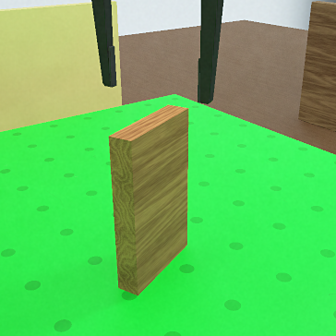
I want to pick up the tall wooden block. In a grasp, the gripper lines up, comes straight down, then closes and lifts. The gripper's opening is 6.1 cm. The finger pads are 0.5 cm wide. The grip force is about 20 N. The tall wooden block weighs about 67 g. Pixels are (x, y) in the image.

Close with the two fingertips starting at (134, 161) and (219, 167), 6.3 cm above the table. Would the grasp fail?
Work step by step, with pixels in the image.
Way in: clear.
The fingers overlap it by 4.4 cm from their tips.
They meet a corner or a slope.
That's too steep for friction to hold.
Answer: Yes
